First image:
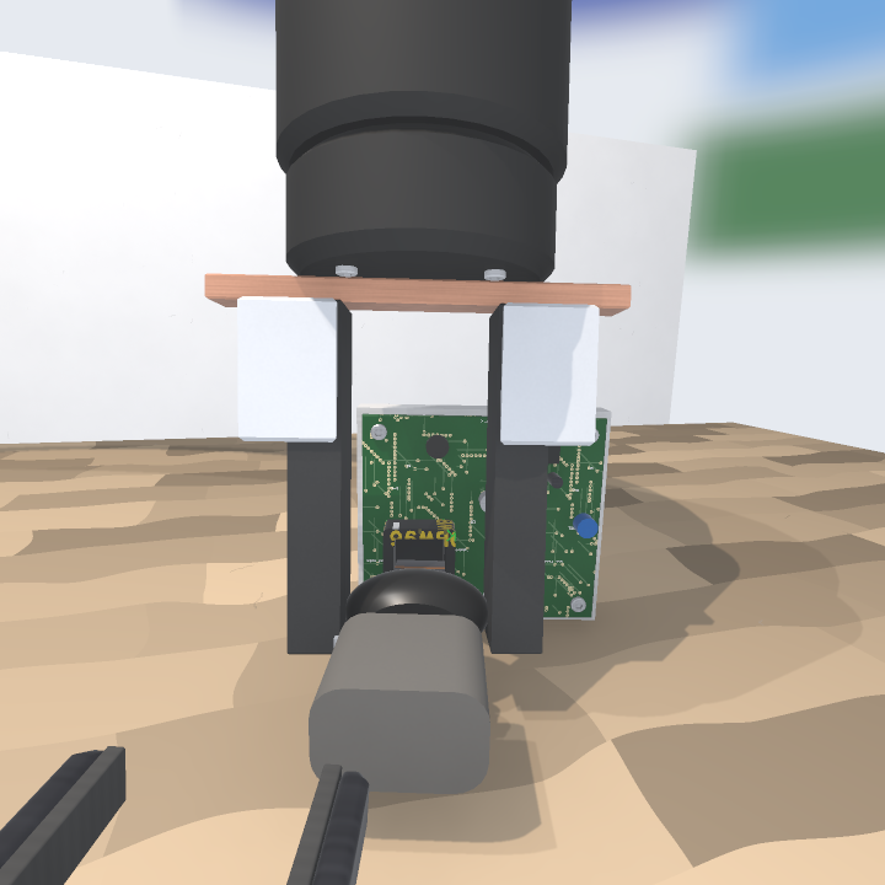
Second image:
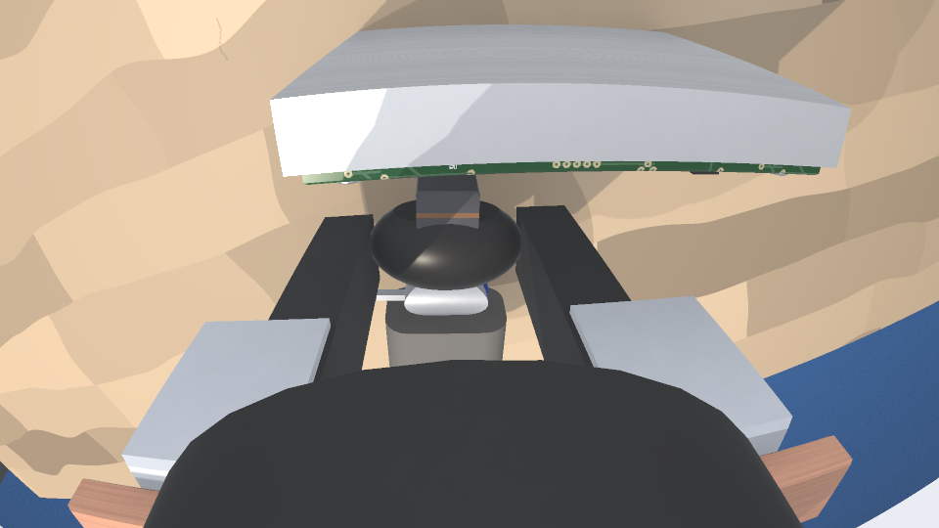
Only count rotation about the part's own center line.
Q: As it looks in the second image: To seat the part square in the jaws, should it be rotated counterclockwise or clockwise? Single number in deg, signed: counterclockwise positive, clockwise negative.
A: 0

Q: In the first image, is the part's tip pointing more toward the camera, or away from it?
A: Away

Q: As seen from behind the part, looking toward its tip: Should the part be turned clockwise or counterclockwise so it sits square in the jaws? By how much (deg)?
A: 0°

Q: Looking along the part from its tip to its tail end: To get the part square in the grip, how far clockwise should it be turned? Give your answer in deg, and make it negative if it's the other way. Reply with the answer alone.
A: 0
